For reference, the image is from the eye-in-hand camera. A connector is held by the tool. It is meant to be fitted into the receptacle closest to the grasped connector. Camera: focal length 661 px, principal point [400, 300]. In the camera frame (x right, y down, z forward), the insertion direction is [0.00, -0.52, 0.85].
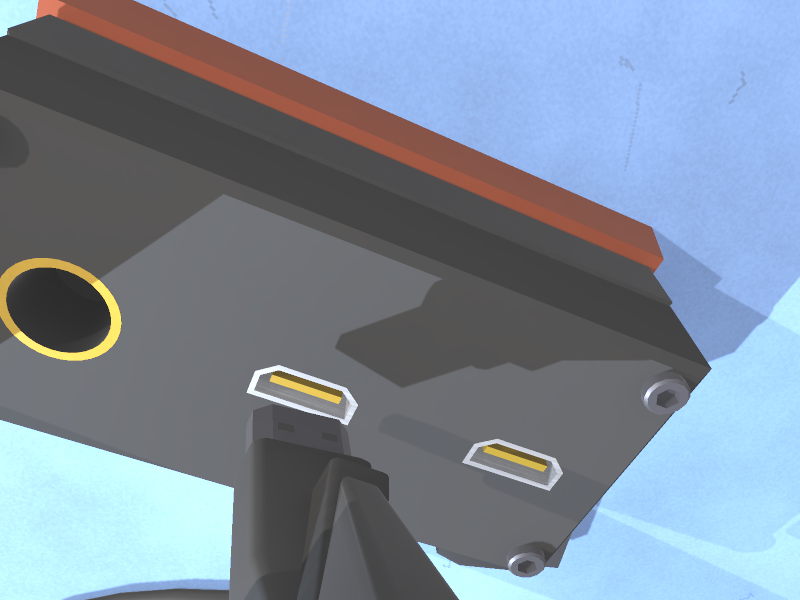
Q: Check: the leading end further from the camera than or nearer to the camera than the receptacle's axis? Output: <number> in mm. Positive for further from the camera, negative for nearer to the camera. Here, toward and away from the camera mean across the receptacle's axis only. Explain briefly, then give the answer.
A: Leading end at [300, 422], receptacle at [305, 393]
Gap along the axis ≈ 8.4 mm
Pushed straight in, it lands at [307, 384]
Its miss has a component of 8.5 px nearer to the camera
Scale that way ≈ 5.16 px/mm
Offset = 8.5 / 5.16 = 1.6 mm
Final answer: -1.6

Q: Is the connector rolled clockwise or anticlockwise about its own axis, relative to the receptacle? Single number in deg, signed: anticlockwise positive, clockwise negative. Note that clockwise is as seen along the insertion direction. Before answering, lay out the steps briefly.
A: Across its leading end, its midline runs from [251, 411] to [346, 433]
Matched to the receptacle, that would run from [251, 412] to [346, 431]
So it's rolled about 2° clockwise
Final answer: -2

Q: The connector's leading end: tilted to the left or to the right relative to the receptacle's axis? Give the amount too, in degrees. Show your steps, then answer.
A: Leading end at [300, 422]
10 mm back along its center line: [304, 476]
If it were straight, that would be at [290, 476]
The difference has a component of 13.7 px to the right
At about 7.93 px/mm, that's 13.7 / 7.93 = 1.7 mm
Its tail end leans asin(1.7 / 10) = 10° that way, so its leading end points to the left
Final answer: 10° left

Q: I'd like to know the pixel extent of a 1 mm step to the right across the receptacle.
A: 6.6

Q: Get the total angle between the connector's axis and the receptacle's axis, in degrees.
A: 10
